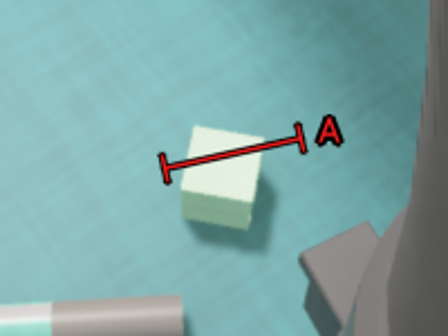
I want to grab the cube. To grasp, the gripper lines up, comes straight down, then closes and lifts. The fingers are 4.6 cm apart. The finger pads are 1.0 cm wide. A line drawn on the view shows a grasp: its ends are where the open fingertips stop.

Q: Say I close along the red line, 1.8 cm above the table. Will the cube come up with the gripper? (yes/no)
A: yes
